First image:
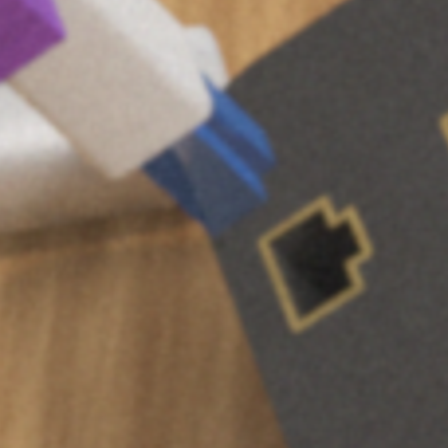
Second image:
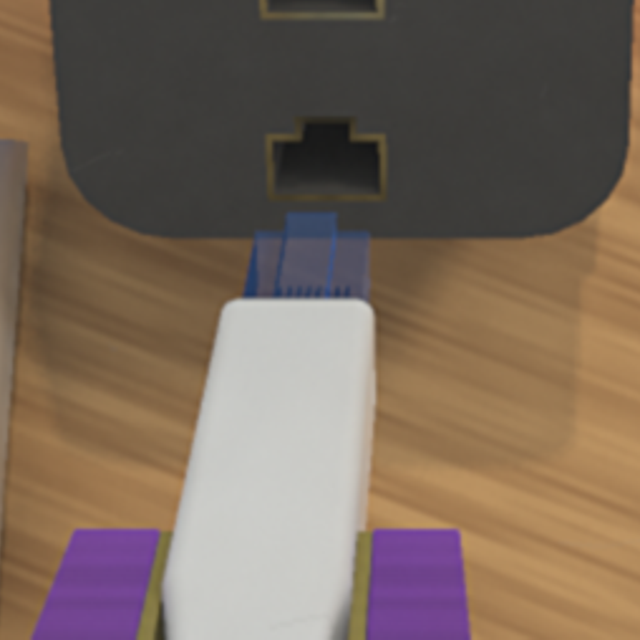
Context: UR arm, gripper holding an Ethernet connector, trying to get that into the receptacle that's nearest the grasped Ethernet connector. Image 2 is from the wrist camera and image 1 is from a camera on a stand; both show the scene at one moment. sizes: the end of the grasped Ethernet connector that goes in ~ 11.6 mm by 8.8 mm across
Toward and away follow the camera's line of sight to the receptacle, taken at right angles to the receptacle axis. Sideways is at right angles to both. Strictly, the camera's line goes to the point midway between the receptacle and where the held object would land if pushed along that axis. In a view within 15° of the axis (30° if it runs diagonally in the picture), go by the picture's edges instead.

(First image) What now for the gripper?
It's lined up and straight, so slide it straight in.
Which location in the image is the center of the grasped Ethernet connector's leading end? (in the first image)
(225, 180)
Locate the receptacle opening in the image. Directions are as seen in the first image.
(310, 263)
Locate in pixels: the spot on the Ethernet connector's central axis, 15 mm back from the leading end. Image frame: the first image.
(145, 102)
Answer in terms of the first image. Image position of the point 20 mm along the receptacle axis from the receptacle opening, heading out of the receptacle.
(209, 164)
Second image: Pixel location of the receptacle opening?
(326, 167)
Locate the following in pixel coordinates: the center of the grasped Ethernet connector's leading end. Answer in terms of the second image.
(313, 257)
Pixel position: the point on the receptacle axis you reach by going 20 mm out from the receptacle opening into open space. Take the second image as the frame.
(310, 276)
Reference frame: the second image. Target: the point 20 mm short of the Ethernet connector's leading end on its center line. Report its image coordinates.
(294, 388)
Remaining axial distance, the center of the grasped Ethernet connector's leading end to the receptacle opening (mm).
16.9 mm
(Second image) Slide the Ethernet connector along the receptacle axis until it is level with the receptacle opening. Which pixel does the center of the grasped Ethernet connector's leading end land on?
(326, 167)
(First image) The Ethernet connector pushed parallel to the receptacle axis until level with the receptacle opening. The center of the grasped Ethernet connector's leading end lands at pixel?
(310, 263)
